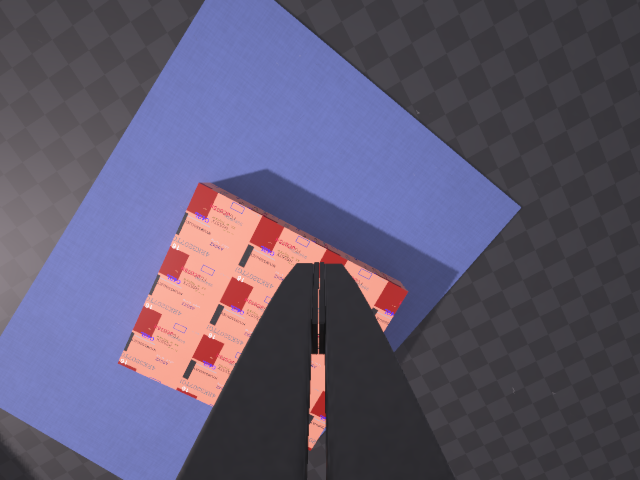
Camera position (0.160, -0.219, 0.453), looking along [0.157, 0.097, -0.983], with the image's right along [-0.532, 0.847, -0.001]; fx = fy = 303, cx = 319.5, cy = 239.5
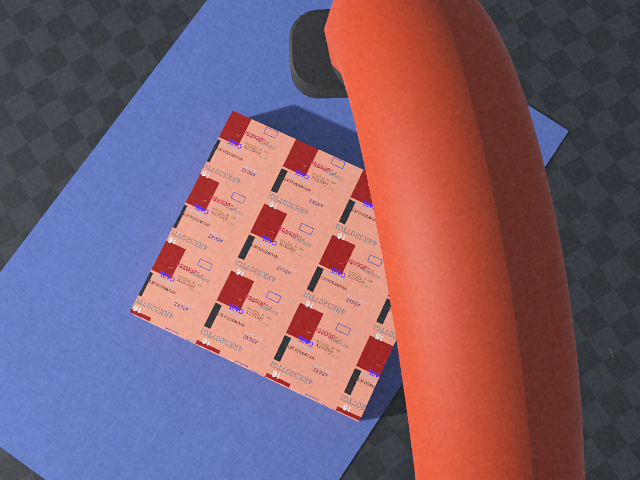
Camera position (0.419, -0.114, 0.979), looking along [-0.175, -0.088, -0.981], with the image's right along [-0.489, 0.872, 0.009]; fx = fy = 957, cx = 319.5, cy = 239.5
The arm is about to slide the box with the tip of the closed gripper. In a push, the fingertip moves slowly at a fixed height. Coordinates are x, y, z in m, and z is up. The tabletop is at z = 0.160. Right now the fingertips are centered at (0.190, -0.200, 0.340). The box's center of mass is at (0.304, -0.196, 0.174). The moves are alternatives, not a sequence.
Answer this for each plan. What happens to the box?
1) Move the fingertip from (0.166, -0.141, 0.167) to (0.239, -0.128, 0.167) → It slides, and turns clockwise by about 15° (seen from above).
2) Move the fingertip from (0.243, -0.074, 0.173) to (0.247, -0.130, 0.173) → It slides, and turns counterclockwise by about 10° (seen from above).
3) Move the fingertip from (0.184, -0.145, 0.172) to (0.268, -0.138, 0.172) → It slides, and turns clockwise by about 20° (seen from above).
